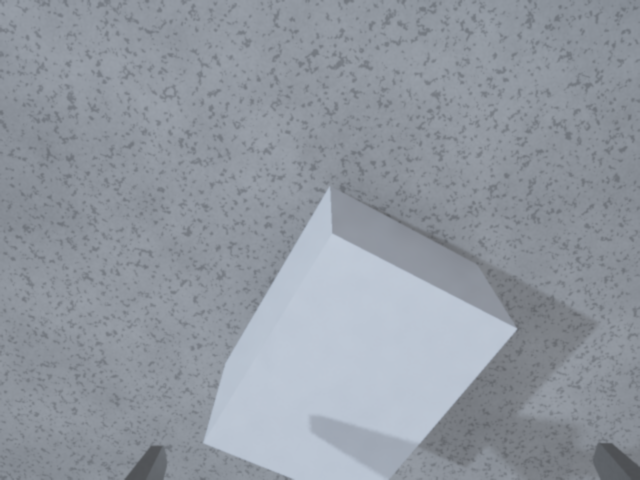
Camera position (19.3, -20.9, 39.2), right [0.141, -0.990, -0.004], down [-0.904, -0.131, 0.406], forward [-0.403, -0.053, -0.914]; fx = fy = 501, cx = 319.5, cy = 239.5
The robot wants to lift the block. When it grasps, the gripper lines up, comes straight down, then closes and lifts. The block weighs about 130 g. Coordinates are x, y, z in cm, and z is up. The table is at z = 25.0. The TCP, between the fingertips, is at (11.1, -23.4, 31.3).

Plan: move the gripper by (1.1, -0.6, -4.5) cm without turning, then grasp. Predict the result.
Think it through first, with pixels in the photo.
Open fingertips: (232, 302) and (550, 299)
Their height above the table: 1.8 cm
Way in: clear.
The fingers overlap it by 1.8 cm from their tips.
Width at the pads: 6.5 cm
Once gripped, the pads press on it about 15° from head-on.
Weight: about 130 g
Center of mass: (347, 348), 1.9 cm horizontally from the middle of where it's gripped
The pads can hold that.
Answer: It's held firmly, and lifts cleanly.

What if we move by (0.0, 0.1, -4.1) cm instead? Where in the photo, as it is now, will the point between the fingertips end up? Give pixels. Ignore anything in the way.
(362, 338)

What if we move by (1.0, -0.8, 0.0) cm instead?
(426, 422)

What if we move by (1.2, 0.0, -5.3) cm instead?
(368, 284)

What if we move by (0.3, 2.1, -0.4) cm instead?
(284, 415)
